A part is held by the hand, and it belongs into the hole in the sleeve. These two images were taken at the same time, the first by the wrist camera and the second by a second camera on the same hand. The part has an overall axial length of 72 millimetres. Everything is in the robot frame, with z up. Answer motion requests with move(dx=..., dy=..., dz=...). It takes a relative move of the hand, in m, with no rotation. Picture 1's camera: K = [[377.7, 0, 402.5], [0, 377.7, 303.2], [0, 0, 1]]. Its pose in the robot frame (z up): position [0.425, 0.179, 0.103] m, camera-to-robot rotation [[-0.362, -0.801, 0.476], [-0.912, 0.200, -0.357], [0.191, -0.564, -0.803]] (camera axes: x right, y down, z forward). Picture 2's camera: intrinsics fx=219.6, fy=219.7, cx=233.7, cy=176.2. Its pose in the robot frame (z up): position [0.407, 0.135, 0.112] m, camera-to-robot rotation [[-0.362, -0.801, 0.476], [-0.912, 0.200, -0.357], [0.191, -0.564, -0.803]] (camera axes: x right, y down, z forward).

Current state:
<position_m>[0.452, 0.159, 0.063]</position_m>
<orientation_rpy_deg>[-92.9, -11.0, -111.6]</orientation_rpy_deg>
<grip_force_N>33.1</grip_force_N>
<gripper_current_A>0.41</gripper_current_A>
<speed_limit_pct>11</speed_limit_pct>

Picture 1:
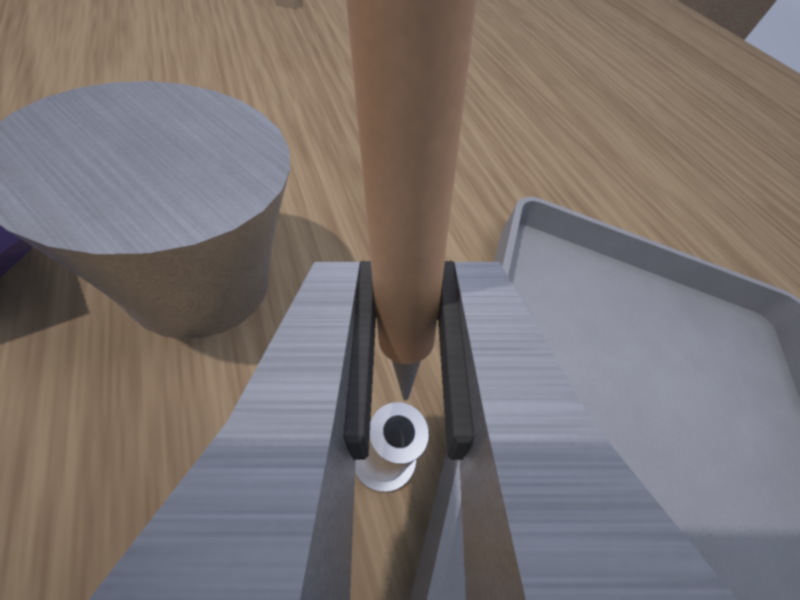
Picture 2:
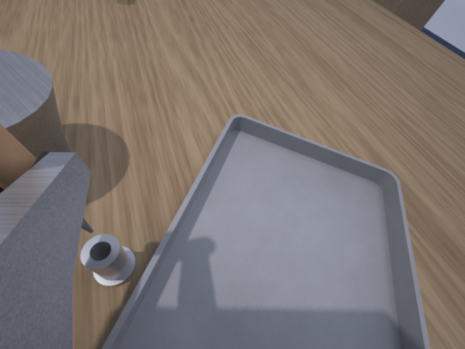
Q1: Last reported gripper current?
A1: 0.41 A
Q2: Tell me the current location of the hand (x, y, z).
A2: [0.452, 0.159, 0.063]
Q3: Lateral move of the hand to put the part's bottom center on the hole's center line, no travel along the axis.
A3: move(dx=-0.003, dy=0.000, dz=0.000)
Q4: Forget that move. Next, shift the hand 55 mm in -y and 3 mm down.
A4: move(dx=0.000, dy=-0.055, dz=-0.003)
